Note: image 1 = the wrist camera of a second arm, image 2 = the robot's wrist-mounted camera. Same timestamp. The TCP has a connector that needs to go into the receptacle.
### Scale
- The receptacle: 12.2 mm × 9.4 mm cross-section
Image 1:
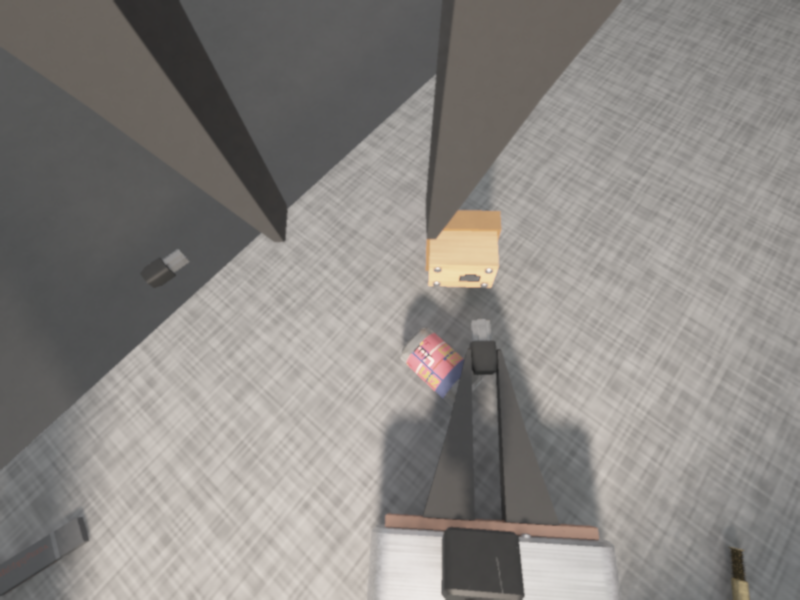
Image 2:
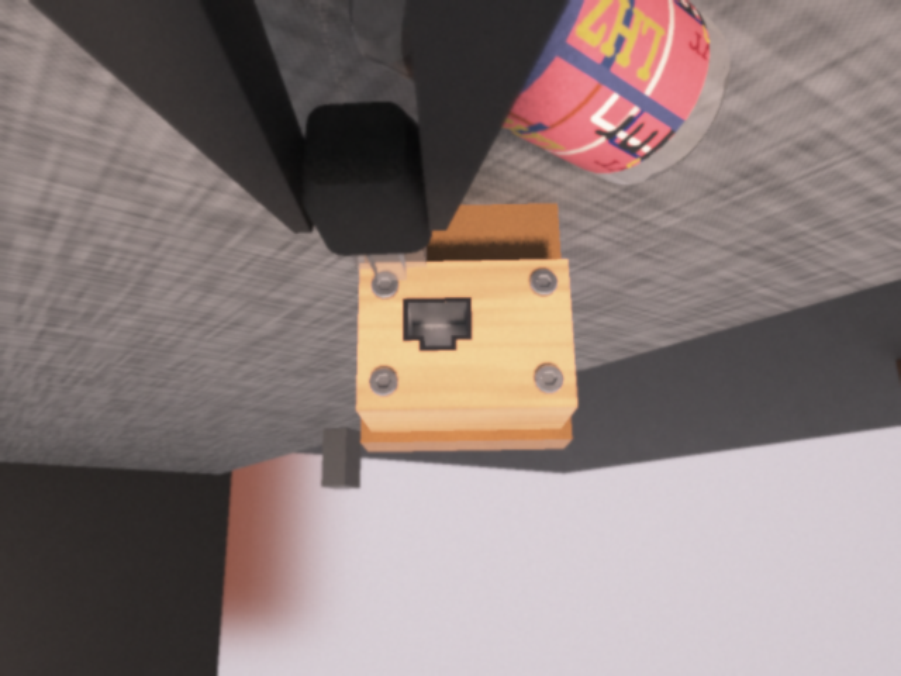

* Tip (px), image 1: (480, 321)
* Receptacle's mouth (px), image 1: (469, 278)
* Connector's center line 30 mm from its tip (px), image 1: (483, 366)
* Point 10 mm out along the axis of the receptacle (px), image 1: (469, 291)
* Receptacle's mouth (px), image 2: (437, 319)
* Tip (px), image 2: (392, 250)
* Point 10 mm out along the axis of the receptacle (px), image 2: (435, 302)
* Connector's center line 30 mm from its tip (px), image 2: (360, 159)
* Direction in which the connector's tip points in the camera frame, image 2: [0.06, 0.28, 0.96]
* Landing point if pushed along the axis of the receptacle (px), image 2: (405, 309)
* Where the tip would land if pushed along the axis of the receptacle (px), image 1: (478, 280)
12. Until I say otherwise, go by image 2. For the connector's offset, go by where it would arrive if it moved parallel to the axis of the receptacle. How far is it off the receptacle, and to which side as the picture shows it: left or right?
6 mm to the left
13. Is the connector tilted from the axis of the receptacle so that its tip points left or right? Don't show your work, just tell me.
Right
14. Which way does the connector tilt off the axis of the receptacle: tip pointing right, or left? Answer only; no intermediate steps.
Right
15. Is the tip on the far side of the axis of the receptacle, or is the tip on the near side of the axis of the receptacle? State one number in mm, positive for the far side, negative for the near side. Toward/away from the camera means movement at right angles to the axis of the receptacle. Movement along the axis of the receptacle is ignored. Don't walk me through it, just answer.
3
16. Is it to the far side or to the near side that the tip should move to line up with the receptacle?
Near side
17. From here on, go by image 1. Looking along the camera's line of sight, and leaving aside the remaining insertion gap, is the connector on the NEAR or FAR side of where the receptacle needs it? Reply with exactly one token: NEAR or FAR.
FAR
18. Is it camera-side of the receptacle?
No.
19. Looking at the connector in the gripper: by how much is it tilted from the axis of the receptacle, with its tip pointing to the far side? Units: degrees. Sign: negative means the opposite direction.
0
